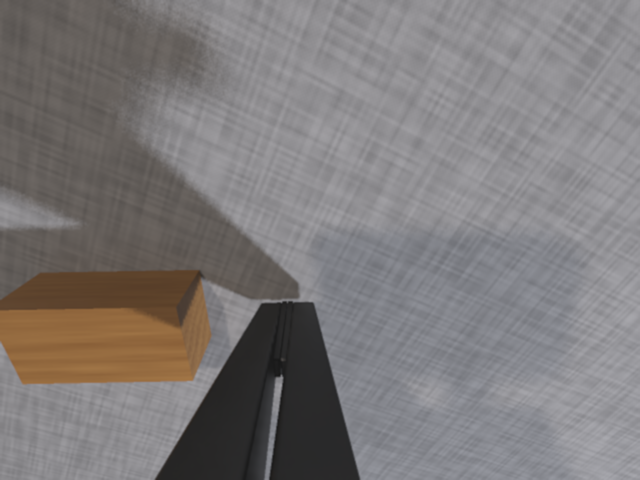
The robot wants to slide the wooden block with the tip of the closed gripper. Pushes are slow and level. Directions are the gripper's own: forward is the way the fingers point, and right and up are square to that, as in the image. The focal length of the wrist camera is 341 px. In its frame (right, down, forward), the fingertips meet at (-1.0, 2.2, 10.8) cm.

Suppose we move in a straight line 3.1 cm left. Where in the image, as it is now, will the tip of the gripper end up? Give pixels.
(190, 310)

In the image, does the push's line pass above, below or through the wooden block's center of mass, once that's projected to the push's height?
Through it

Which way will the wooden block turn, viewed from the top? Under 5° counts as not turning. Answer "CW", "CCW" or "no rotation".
no rotation

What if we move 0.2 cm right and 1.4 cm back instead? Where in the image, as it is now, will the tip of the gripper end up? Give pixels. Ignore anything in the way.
(293, 337)

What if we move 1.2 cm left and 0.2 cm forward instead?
(249, 306)
